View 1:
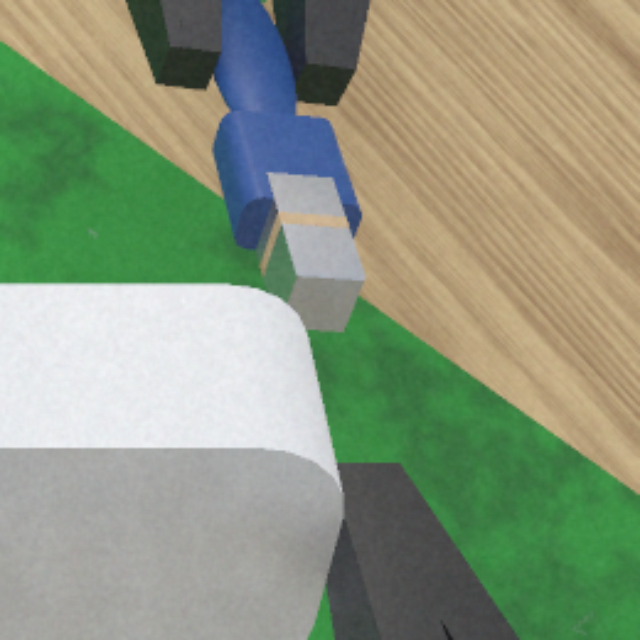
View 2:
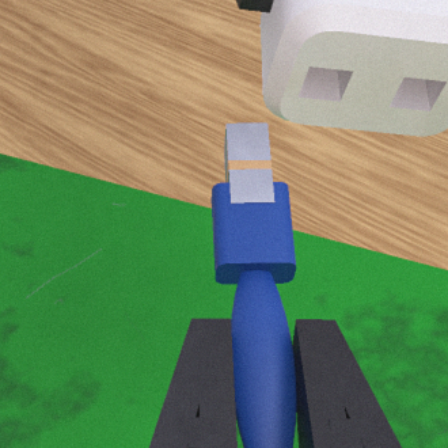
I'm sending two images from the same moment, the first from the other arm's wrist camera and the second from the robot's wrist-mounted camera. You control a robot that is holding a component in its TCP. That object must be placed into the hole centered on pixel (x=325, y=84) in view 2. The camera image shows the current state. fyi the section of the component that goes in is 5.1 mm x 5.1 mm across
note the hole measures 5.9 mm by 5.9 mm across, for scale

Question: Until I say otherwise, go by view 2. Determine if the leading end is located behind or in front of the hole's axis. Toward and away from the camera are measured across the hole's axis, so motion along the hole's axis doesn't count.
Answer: in front
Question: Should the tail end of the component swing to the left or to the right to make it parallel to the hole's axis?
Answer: left
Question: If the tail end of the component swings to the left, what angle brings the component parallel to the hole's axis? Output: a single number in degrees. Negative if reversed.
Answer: 2.1
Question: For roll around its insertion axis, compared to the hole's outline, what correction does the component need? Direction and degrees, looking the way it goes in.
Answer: Clockwise 7.2°
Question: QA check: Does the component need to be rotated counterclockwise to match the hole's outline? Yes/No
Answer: No
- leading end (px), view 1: [320, 304]
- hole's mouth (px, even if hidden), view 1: [182, 394]
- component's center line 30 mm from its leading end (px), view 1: [251, 69]
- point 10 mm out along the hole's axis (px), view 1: [168, 296]
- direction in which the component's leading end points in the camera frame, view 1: [0.04, 0.73, -0.68]
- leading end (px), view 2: [245, 135]
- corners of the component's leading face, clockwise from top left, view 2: [225, 122], [267, 122], [263, 148], [223, 148]
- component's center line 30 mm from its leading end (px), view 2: [261, 352]
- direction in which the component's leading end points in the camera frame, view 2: [-0.03, -0.89, 0.45]
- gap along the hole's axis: 9.5 mm
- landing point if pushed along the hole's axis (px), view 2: [243, 77]
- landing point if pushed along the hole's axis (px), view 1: [343, 398]
